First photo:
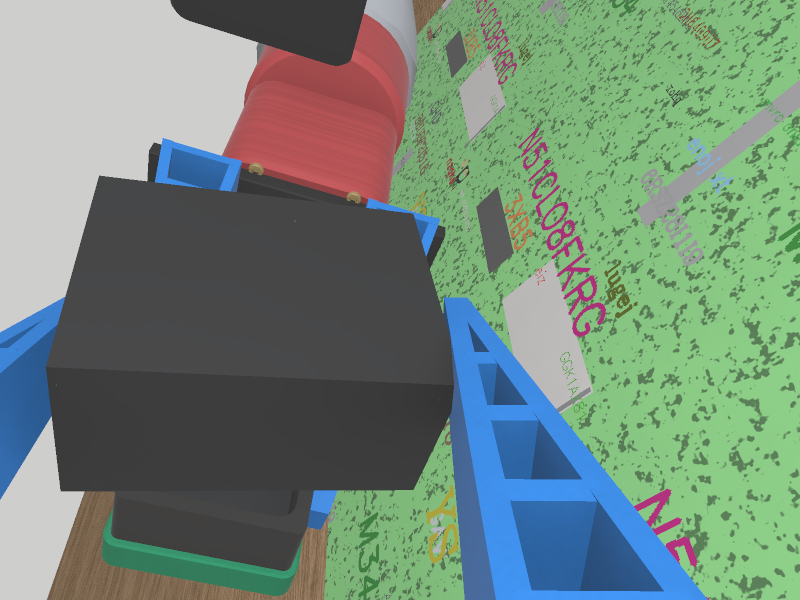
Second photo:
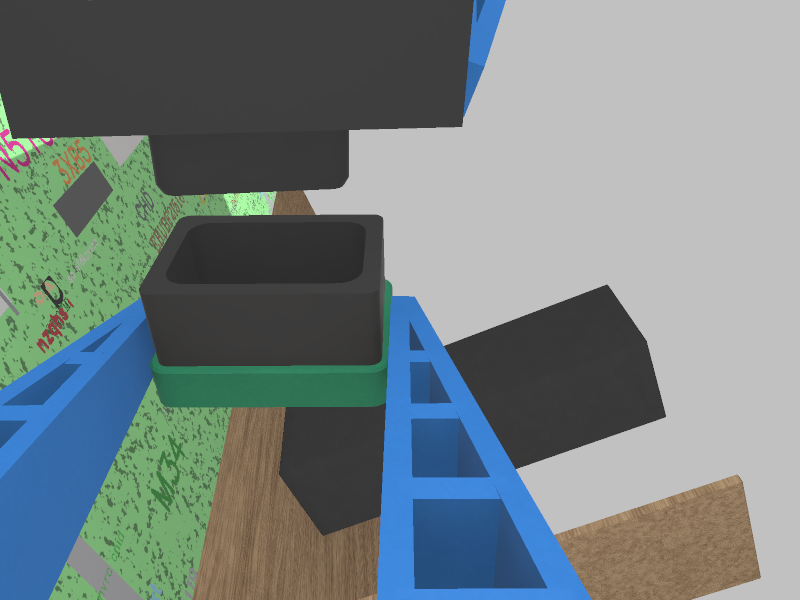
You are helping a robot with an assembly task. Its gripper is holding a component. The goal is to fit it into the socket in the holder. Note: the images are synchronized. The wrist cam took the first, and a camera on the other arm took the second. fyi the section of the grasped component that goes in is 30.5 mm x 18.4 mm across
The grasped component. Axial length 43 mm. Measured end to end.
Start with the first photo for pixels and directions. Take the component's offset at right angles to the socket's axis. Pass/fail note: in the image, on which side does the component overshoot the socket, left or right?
Right
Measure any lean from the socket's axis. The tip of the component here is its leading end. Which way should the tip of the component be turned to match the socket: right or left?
Left
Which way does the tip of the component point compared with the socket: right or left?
Right
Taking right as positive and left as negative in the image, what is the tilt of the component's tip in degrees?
3°
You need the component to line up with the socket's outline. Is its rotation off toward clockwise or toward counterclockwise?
It's off toward counterclockwise.
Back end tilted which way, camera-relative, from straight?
Toward the camera.
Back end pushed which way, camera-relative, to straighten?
Away from the camera.
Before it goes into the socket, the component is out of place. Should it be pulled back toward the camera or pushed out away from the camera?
Pushed out
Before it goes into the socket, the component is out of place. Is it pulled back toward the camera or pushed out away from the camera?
Pulled back
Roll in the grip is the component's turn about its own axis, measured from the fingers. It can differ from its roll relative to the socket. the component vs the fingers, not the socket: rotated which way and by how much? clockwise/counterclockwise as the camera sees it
counterclockwise, 10°
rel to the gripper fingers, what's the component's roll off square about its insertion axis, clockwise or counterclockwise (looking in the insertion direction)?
counterclockwise
